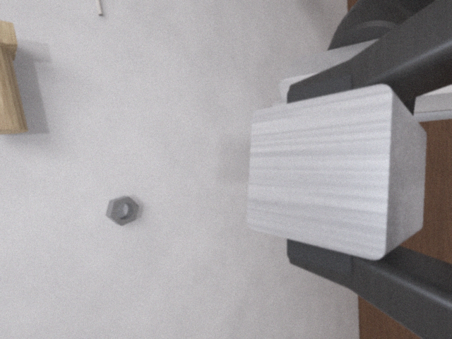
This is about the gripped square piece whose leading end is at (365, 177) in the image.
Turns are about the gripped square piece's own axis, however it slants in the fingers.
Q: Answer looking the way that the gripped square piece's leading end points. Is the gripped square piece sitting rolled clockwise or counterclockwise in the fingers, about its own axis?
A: Clockwise
